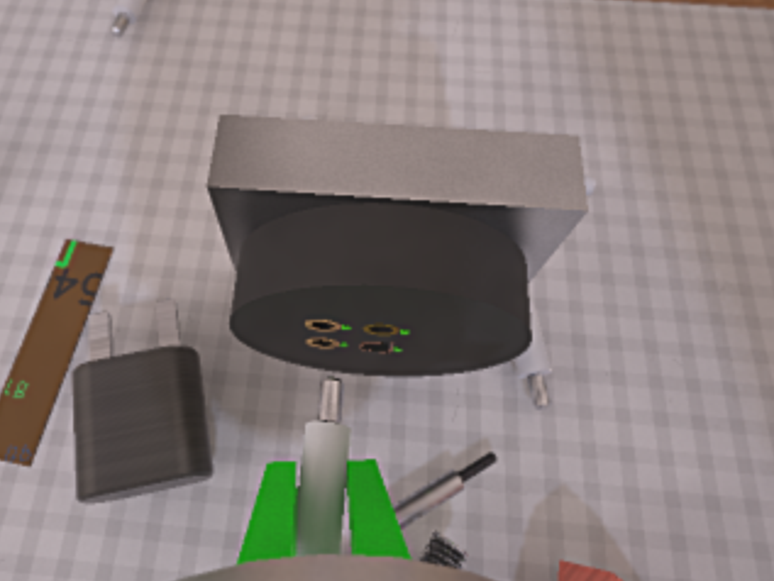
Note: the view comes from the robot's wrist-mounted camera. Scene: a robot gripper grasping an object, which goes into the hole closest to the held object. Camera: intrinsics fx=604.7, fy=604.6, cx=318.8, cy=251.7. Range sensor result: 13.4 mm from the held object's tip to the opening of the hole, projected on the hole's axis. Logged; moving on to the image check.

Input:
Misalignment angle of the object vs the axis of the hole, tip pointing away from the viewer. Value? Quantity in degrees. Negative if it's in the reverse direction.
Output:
1
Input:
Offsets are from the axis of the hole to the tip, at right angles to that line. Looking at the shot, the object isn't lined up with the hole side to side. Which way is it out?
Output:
Right
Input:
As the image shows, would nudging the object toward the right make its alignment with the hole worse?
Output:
Yes
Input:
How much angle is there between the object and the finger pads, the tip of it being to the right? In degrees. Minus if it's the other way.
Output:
8
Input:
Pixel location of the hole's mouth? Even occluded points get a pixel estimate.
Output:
(322, 325)
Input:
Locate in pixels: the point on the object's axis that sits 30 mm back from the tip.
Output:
(319, 515)
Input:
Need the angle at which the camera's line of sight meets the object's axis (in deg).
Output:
76 deg
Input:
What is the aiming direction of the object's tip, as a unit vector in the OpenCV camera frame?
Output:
[0.11, -0.89, 0.44]
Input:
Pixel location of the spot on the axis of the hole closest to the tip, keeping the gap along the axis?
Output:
(318, 378)
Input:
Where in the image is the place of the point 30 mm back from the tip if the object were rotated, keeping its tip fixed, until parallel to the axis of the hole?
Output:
(324, 516)
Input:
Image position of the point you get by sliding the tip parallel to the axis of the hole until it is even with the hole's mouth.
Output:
(337, 326)
